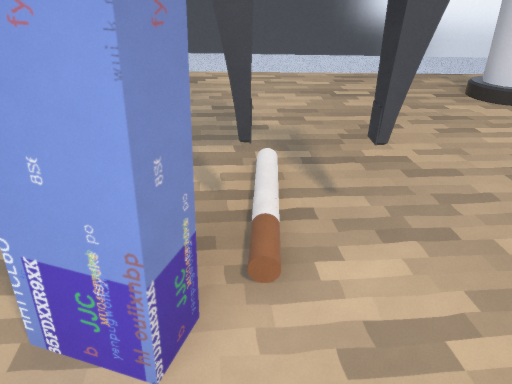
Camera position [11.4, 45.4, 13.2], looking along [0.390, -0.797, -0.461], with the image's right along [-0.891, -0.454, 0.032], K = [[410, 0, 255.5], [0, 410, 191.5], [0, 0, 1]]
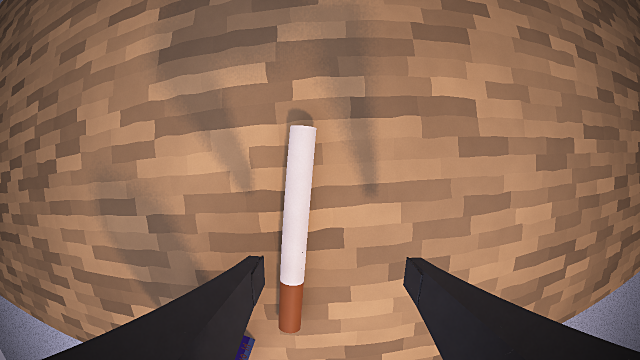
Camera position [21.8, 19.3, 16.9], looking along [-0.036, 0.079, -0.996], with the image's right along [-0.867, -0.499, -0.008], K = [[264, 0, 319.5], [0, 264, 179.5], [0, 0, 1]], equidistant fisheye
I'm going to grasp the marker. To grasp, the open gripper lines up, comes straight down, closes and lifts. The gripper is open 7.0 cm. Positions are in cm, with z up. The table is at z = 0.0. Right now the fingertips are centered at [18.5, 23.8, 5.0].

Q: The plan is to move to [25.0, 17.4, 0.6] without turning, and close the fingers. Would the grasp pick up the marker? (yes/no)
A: no

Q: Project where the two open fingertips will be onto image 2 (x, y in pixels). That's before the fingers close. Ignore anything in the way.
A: [239, 107] and [349, 107]
